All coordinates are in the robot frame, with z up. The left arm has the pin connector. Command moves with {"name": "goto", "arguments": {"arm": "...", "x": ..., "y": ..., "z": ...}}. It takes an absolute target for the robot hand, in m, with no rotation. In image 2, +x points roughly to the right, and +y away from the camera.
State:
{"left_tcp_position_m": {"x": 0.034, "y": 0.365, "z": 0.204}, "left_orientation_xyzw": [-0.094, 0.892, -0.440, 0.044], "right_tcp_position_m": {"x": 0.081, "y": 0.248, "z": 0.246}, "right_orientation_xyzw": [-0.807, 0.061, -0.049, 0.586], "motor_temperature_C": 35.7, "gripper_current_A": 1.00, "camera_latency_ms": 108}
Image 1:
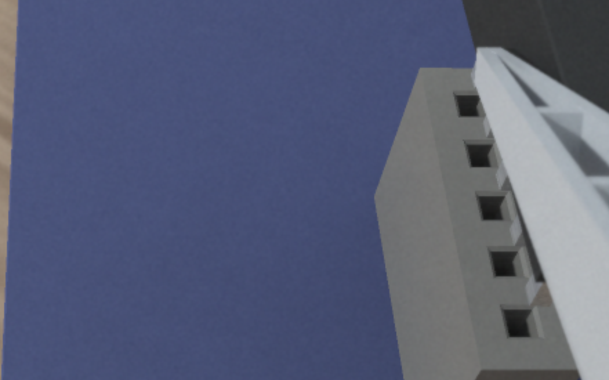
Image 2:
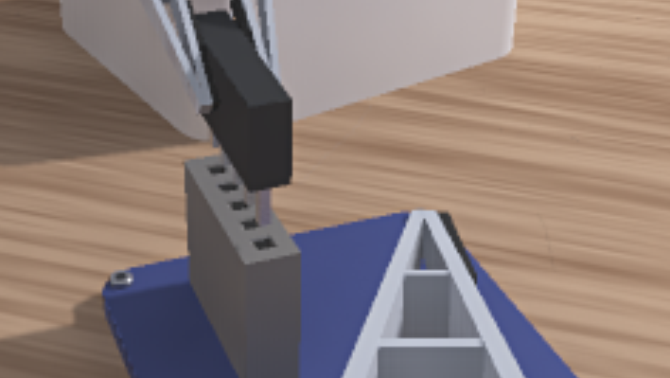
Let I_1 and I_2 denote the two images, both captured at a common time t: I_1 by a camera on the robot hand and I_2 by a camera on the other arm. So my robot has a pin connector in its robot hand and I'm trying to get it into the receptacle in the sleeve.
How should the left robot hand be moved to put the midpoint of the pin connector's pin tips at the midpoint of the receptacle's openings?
{"name": "goto", "arguments": {"arm": "left", "x": 0.034, "y": 0.365, "z": 0.198}}
